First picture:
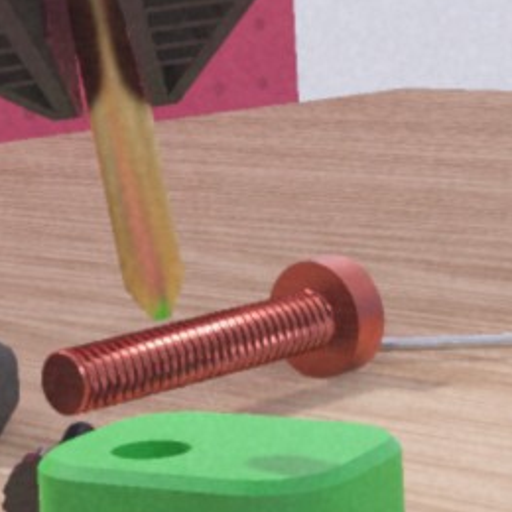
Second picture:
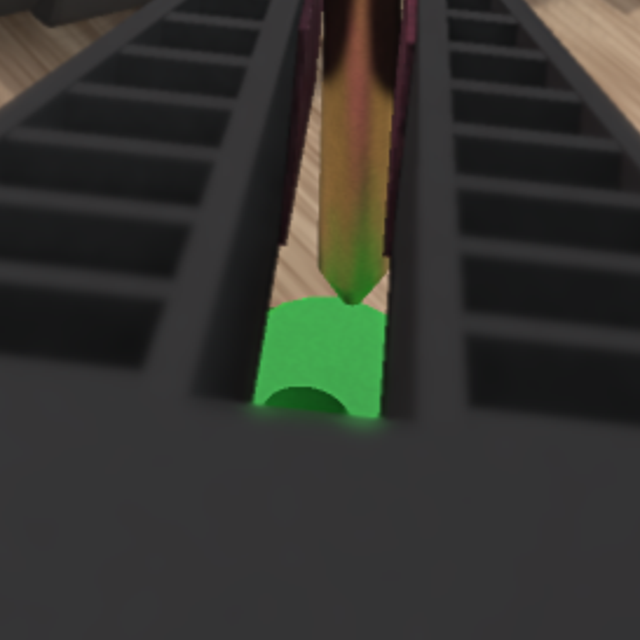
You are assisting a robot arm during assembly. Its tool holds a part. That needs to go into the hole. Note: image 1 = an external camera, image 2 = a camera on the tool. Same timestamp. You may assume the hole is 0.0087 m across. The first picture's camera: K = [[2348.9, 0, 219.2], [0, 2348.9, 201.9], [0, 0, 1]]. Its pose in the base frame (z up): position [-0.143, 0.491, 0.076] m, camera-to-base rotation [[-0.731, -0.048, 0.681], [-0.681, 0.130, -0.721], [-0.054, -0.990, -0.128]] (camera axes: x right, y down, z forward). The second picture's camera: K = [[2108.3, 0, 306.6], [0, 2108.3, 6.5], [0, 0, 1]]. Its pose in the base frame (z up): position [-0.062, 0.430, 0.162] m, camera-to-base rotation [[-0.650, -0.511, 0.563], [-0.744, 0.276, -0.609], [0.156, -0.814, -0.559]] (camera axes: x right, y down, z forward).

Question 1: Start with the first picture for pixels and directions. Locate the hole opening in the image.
(151, 449)

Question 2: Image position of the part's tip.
(162, 318)

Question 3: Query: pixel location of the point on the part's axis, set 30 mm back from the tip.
(105, 41)

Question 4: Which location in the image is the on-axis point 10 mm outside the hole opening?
(145, 356)

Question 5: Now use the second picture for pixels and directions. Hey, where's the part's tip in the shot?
(351, 298)

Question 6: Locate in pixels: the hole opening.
(306, 419)

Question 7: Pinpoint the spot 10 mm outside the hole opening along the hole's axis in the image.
(323, 342)

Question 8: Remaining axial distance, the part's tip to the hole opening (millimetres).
13.5 mm

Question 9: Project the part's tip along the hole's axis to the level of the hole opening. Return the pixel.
(328, 402)

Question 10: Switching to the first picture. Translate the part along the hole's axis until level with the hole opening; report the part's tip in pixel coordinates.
(169, 442)

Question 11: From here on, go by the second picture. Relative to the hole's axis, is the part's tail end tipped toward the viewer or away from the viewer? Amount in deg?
Away, 3°

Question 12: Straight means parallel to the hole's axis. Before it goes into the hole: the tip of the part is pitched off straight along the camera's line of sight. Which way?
Toward the lens

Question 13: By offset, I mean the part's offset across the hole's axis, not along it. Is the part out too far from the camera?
Yes

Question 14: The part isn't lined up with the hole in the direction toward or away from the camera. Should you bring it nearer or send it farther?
Nearer

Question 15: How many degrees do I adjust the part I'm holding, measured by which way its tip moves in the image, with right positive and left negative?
-9°
